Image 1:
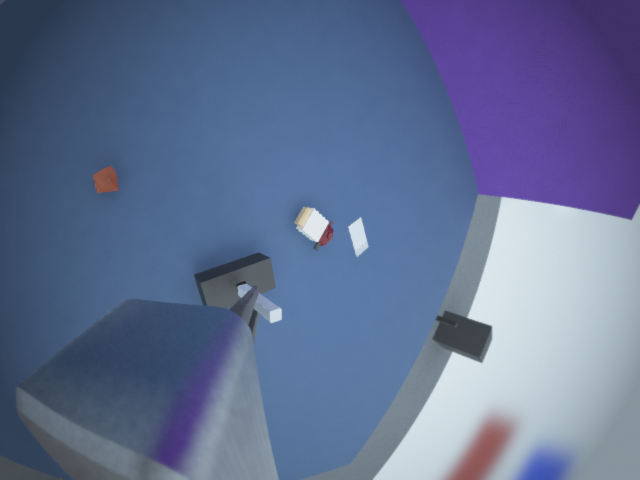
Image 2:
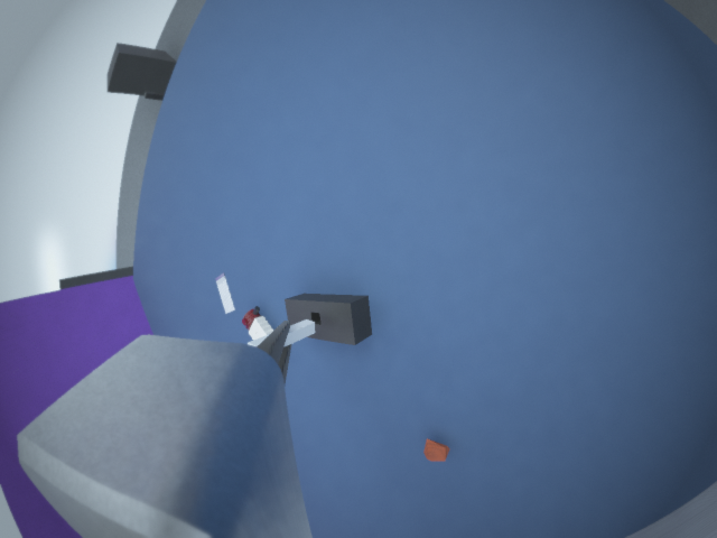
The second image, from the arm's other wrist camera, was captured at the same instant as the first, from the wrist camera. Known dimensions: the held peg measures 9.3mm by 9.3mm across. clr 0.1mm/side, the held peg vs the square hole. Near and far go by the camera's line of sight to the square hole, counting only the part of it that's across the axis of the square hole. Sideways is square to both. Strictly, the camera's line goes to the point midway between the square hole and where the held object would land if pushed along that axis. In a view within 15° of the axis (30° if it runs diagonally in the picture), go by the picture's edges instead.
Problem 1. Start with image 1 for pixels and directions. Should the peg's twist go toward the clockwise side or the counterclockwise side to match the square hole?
counterclockwise

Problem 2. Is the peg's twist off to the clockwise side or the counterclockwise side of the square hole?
clockwise

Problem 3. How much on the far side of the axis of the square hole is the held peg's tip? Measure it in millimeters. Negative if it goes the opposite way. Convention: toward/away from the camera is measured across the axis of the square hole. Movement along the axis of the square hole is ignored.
-4.1

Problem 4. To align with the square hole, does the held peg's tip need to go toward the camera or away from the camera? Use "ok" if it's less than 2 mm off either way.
Away

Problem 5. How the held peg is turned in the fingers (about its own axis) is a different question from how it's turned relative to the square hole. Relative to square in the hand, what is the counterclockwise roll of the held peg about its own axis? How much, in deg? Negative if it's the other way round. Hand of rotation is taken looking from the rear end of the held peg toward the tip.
0

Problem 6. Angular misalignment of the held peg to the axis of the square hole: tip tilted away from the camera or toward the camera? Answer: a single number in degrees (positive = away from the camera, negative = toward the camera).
0

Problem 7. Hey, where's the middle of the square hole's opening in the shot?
(242, 287)

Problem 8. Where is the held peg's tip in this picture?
(242, 289)

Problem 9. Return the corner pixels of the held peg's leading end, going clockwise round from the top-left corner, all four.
(237, 285), (247, 283), (248, 293), (238, 295)

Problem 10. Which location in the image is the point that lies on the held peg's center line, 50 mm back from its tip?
(272, 313)

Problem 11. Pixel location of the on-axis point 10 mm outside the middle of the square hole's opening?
(246, 291)

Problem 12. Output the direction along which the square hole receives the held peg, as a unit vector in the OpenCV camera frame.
[-0.65, -0.17, 0.74]

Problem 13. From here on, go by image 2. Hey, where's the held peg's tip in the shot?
(310, 326)

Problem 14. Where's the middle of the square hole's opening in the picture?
(315, 318)

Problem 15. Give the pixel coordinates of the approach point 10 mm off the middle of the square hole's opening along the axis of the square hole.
(306, 322)

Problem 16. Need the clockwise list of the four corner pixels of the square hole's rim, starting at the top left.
(310, 312), (319, 313), (321, 325), (312, 323)

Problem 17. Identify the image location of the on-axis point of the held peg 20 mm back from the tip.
(291, 334)

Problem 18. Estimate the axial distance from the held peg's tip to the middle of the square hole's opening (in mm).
10.2 mm

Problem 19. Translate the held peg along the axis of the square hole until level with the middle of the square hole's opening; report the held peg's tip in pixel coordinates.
(319, 322)

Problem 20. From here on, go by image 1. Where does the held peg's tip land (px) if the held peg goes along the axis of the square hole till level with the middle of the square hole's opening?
(238, 285)
